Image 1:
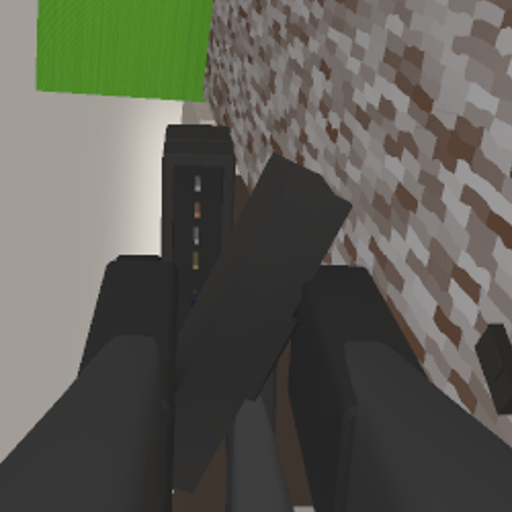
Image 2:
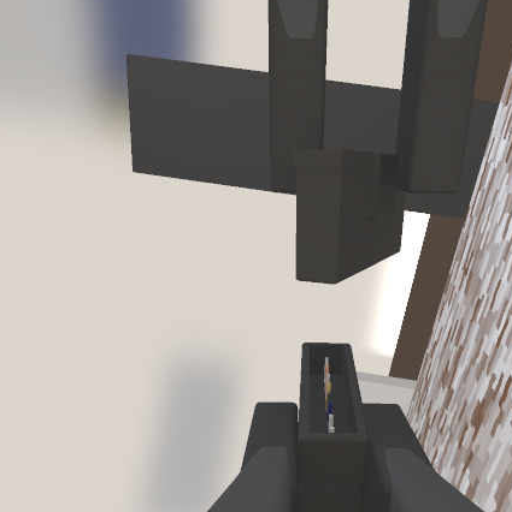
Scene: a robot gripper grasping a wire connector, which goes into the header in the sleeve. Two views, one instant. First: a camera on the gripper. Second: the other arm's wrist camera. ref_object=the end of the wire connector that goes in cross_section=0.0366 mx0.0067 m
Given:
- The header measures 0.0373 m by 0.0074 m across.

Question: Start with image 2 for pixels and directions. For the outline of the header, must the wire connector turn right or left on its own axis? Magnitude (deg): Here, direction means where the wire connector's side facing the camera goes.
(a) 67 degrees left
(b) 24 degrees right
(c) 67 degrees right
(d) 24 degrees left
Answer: b
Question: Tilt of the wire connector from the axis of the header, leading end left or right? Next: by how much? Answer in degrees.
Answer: 0 degrees
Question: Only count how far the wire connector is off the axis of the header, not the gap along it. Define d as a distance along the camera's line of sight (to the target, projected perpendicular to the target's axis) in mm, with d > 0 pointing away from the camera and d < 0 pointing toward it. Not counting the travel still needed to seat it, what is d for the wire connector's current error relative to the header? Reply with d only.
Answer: 7.7
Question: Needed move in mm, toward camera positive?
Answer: 7.7 mm
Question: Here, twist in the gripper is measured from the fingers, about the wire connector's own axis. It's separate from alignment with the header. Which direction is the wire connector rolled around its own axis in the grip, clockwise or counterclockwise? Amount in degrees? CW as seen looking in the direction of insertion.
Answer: Clockwise, 24 degrees
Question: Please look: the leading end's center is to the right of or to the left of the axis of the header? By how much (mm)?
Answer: Right, 3.6 mm
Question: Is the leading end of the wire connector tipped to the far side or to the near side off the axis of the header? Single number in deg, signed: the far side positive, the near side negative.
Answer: -2
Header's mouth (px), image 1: [195, 282]
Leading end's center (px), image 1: [230, 288]
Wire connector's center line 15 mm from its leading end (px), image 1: [236, 334]
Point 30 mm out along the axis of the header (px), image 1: [196, 376]
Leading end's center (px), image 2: [355, 264]
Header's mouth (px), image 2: [329, 380]
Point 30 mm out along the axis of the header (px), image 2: [337, 210]
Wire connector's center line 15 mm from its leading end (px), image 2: [361, 173]
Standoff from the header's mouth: 20.0 mm
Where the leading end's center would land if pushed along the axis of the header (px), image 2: [349, 365]
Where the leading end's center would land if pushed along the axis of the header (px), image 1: [224, 238]
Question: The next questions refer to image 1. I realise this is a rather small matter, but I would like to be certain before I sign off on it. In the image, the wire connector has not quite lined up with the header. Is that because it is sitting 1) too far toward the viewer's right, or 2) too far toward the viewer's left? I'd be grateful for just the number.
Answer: 1
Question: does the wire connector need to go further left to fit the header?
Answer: yes
